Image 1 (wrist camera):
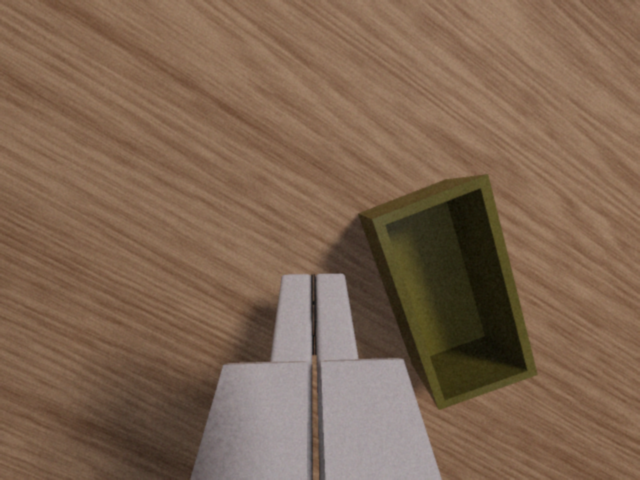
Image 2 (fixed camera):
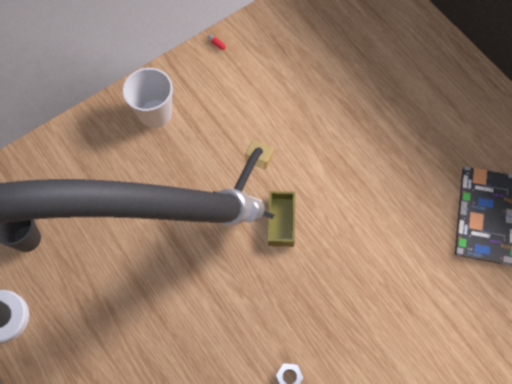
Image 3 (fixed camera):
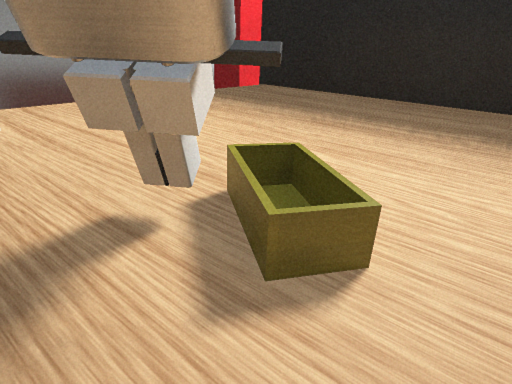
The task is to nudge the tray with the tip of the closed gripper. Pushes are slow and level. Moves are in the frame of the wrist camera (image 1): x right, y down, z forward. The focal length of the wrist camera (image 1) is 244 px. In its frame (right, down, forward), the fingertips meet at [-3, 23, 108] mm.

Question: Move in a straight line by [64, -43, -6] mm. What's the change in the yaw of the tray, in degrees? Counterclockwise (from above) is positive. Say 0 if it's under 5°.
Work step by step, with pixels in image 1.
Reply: The push goes from [313, 292] to [465, 193].
In image 1, it goes mostly right.
The center of mass is at [438, 286]. Projected to the push's height, it's at [450, 295].
The push's line passes above the center of mass.
Pushing right, above the center of mass, turns it clockwise.
Answer: -49

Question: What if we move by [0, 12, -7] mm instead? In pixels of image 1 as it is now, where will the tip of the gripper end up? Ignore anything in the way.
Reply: [312, 324]

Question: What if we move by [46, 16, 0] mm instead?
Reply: [415, 329]

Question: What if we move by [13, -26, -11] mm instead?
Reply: [344, 233]
